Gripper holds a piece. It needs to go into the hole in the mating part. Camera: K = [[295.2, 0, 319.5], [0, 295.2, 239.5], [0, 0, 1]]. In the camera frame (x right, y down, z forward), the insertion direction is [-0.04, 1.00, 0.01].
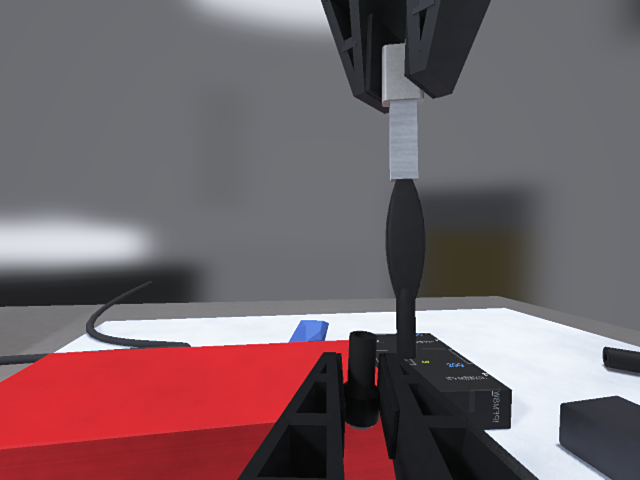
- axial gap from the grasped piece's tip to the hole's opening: 0.4 mm
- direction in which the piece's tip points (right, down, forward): [-0.02, 0.99, -0.11]
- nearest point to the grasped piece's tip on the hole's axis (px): [363, 333]

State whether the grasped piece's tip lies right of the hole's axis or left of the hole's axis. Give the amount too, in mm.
right, 10.6 mm

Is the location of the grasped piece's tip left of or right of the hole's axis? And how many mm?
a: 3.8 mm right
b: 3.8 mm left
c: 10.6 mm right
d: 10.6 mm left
c
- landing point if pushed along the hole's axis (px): [406, 358]
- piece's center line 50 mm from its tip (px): [403, 142]

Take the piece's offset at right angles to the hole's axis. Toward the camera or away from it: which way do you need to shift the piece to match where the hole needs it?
Away

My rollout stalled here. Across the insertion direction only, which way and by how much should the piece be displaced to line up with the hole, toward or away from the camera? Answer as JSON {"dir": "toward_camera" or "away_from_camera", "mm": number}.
{"dir": "away_from_camera", "mm": 12.8}
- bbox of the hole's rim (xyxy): [354, 332, 371, 337]

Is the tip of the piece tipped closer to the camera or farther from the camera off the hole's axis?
closer

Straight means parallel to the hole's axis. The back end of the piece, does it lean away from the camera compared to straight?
Yes
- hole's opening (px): [363, 334]

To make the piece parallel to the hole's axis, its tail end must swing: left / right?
right

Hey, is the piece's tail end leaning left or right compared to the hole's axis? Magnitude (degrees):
left, 3 deg
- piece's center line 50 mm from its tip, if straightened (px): [416, 132]
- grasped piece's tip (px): [406, 356]
